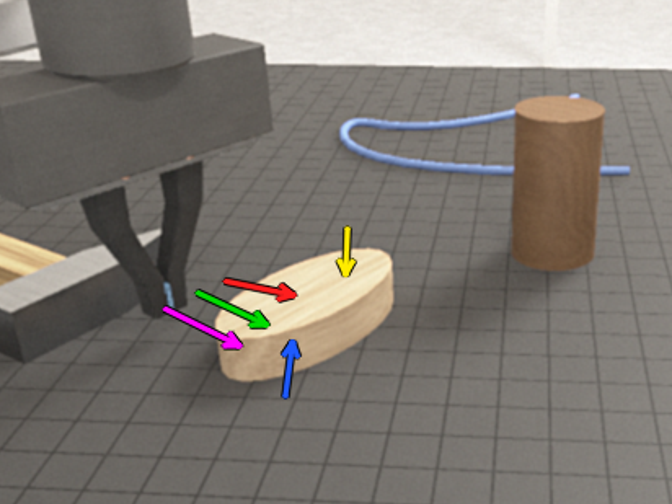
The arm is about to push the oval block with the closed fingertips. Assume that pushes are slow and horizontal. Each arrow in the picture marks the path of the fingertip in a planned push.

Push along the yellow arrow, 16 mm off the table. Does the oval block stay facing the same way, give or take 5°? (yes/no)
no
